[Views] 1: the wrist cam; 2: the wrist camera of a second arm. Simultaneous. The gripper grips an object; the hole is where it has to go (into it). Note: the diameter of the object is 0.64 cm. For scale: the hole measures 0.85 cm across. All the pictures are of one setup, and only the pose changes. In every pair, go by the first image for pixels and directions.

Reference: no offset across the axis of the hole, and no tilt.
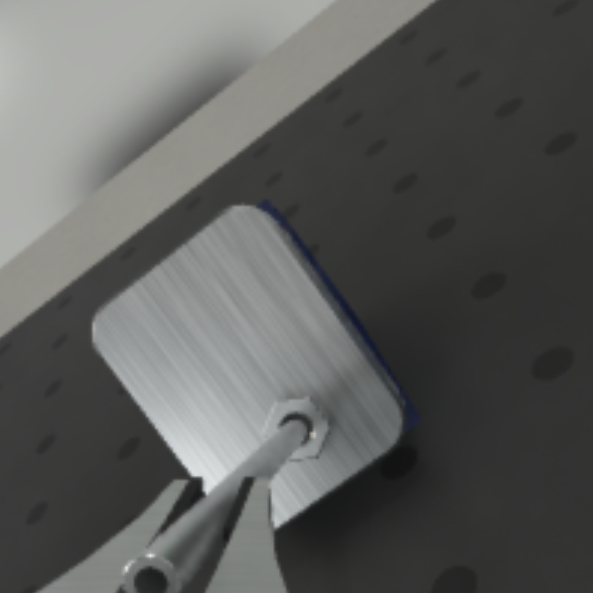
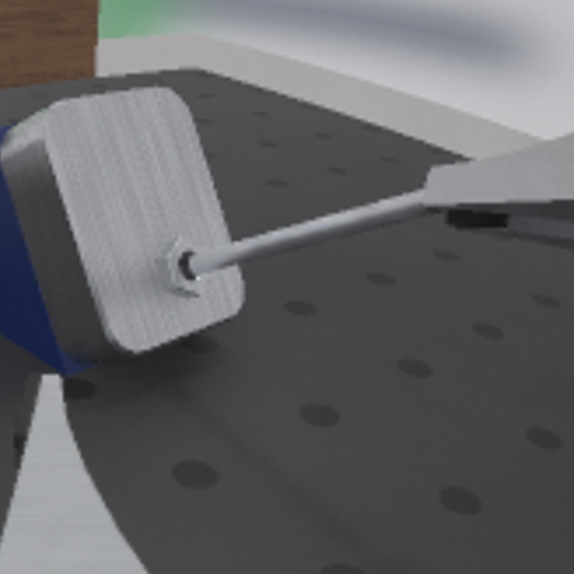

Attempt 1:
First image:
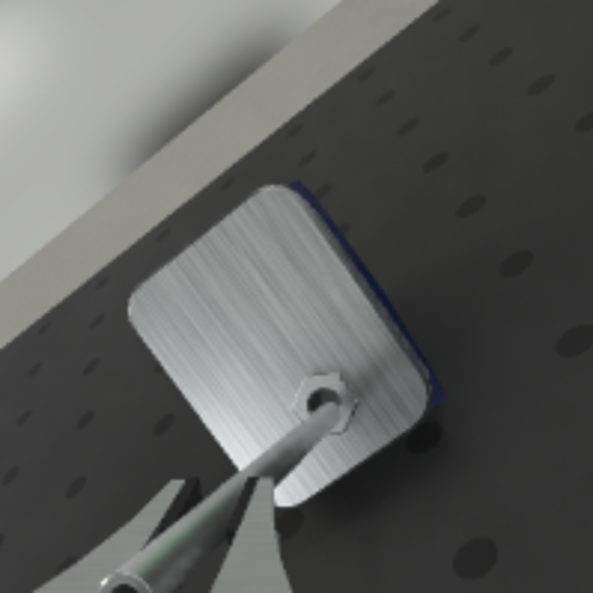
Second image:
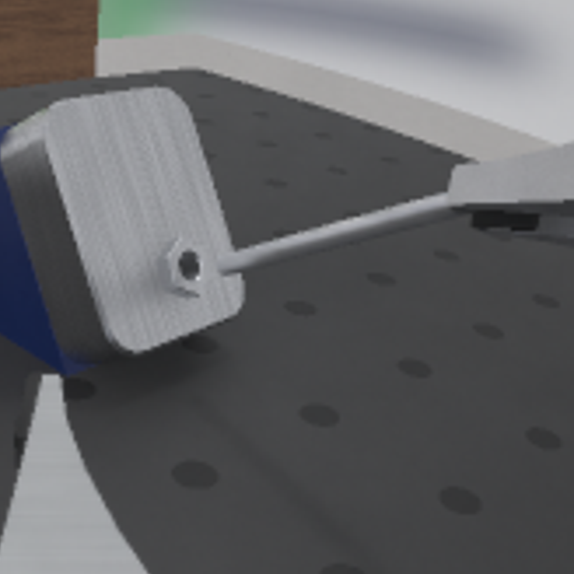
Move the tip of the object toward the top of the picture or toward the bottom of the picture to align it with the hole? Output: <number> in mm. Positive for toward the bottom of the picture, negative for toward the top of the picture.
-1
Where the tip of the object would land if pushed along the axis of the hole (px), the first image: (335, 409)
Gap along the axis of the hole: 11 mm

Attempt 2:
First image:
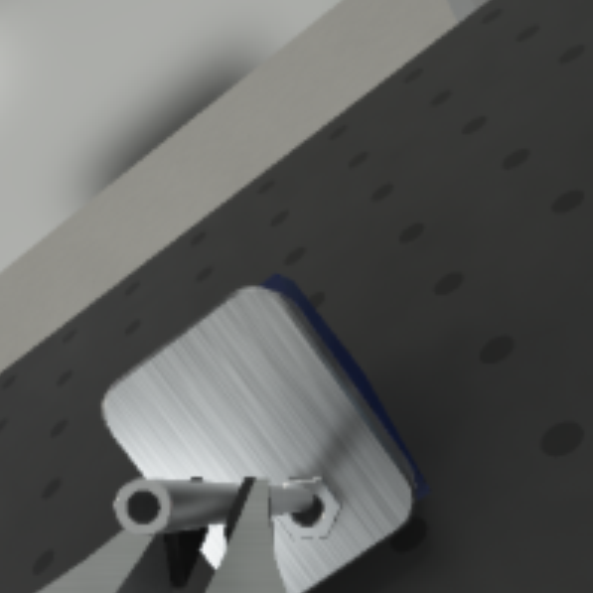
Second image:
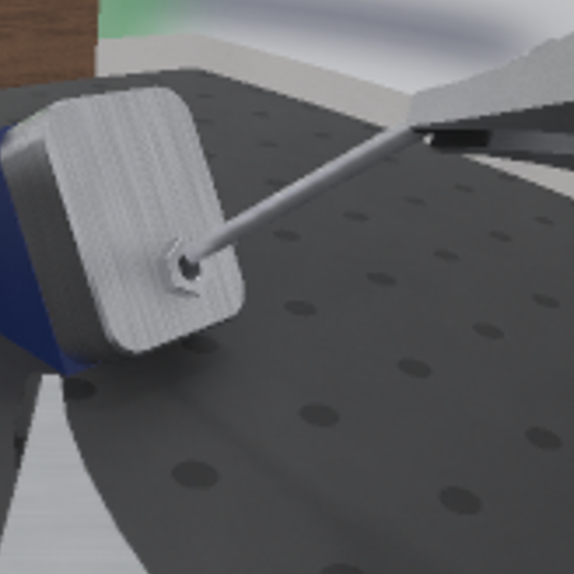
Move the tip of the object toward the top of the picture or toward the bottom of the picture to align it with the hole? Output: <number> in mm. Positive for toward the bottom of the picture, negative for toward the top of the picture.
3
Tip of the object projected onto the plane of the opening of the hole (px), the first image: (302, 498)
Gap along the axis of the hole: 1 mm

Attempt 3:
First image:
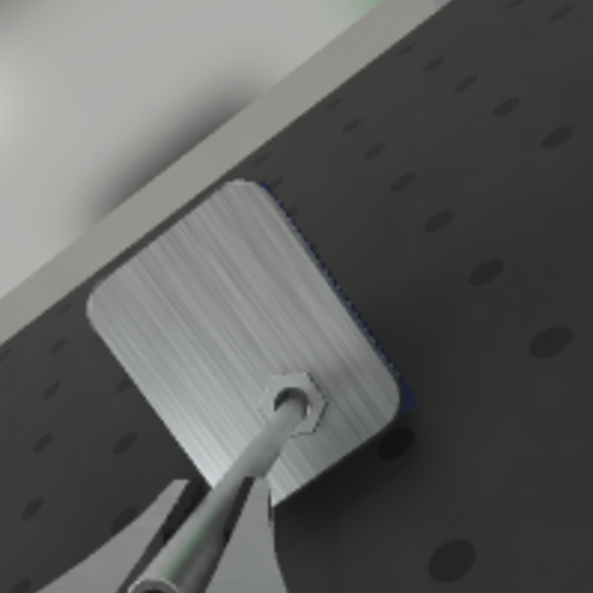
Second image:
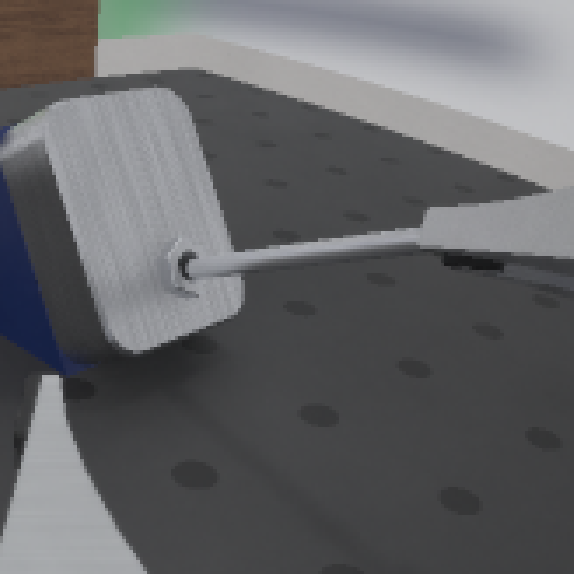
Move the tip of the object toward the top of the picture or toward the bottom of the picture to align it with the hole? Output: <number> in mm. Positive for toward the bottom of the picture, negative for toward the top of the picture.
-1
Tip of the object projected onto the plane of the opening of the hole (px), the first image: (292, 410)
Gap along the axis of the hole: 2 mm

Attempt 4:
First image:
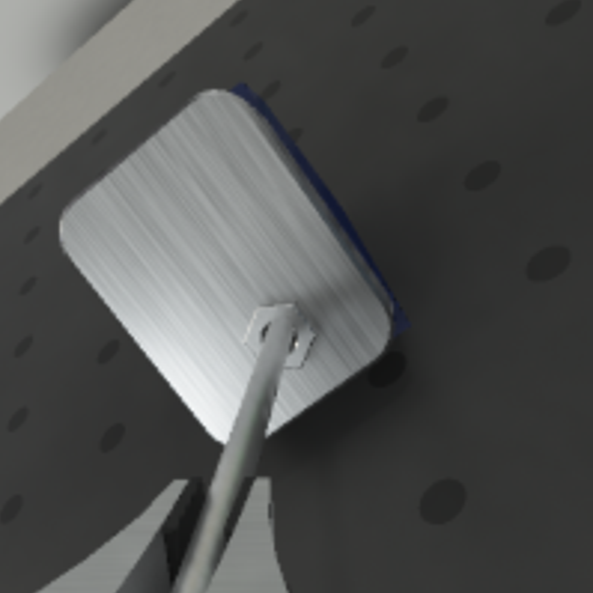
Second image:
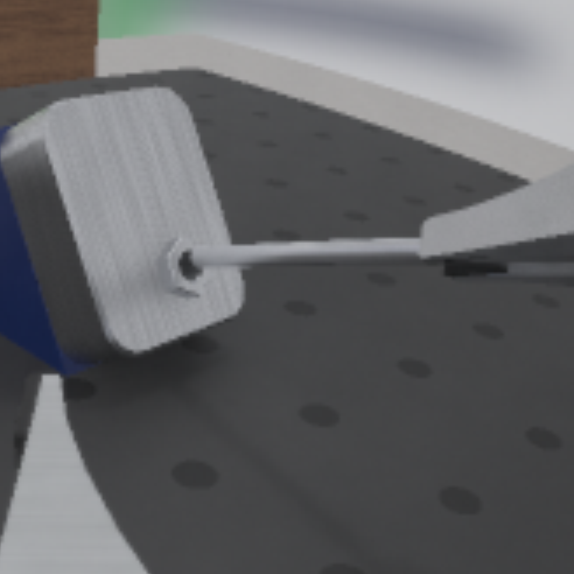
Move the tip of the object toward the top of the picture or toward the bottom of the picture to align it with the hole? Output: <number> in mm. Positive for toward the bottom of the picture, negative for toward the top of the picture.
3
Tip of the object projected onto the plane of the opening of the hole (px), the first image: (282, 327)
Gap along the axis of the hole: 2 mm
